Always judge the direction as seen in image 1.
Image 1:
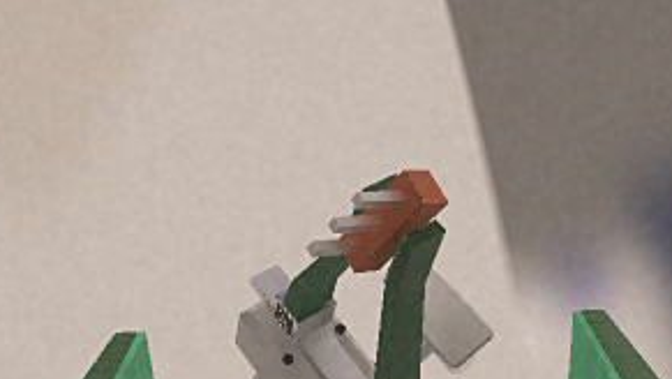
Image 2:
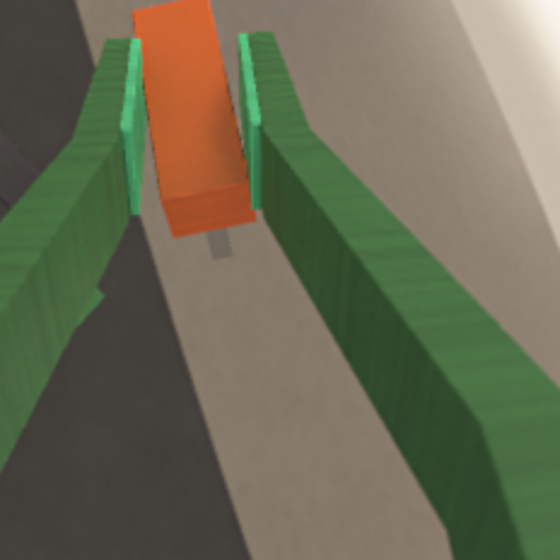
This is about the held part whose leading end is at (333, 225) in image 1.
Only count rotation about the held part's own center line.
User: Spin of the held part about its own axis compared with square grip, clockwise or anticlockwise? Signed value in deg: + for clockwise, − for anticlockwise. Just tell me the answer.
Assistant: 7
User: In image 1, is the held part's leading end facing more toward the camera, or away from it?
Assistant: toward
